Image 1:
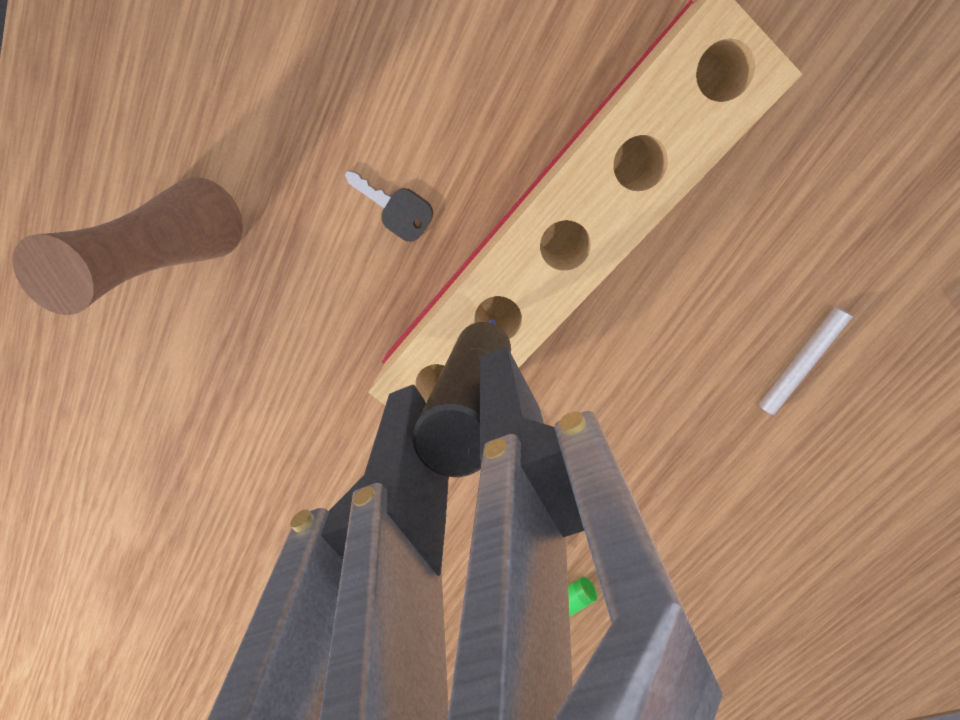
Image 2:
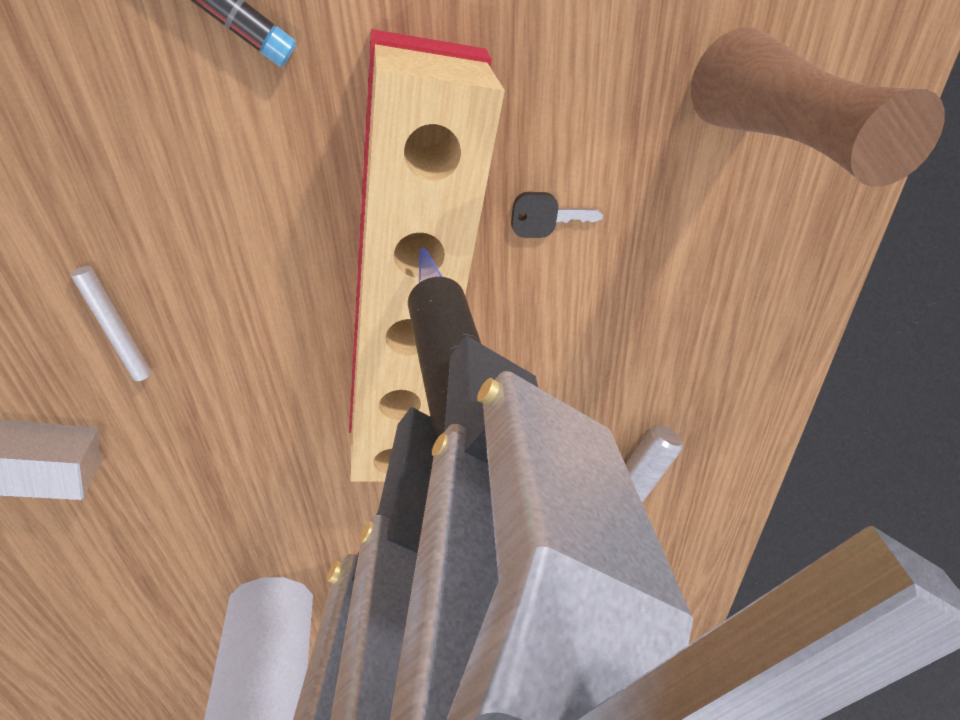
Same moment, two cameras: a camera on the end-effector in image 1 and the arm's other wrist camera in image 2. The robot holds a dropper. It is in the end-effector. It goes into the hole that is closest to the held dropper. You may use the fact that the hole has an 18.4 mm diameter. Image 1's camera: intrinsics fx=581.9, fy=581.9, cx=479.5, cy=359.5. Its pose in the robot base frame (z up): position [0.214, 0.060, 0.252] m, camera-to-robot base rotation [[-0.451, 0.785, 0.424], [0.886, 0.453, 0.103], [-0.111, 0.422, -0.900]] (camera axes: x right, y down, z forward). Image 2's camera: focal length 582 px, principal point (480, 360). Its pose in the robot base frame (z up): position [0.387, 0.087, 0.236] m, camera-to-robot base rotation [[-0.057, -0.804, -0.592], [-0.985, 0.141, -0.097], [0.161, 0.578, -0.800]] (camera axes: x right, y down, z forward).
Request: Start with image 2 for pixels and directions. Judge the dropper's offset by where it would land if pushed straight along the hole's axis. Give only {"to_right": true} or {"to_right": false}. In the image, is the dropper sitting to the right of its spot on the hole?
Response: {"to_right": true}
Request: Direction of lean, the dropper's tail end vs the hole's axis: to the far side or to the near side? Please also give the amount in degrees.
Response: Far side, 1°
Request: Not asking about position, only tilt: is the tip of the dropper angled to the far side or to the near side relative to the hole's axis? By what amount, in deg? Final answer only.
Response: Near side, 1°
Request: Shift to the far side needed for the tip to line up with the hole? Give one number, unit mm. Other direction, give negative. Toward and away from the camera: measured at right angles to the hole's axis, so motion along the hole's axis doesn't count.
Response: 2.1
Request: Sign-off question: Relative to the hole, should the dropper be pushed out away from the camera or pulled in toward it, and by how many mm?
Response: Out away from the camera, 2.1 mm
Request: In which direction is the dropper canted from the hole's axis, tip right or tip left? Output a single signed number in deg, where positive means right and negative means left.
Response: -3
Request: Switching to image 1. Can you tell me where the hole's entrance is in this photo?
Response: (498, 319)
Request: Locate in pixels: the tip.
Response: (492, 322)
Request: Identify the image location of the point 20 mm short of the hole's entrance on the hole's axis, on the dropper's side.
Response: (496, 336)
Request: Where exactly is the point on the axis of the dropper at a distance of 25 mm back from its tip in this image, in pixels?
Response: (485, 341)
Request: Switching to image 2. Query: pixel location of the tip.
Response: (422, 250)
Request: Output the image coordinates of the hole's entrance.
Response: (419, 255)
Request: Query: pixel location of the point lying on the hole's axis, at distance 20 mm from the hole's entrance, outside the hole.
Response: (423, 285)
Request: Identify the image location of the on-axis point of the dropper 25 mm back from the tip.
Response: (433, 288)
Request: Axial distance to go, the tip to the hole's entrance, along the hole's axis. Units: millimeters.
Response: 0.2 mm
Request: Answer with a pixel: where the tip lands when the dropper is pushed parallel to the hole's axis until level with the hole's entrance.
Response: (422, 249)
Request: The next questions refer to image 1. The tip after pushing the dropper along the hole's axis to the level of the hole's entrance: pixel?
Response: (492, 322)
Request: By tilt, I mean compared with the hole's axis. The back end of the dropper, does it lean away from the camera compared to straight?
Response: No
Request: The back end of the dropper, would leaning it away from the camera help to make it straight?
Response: Yes
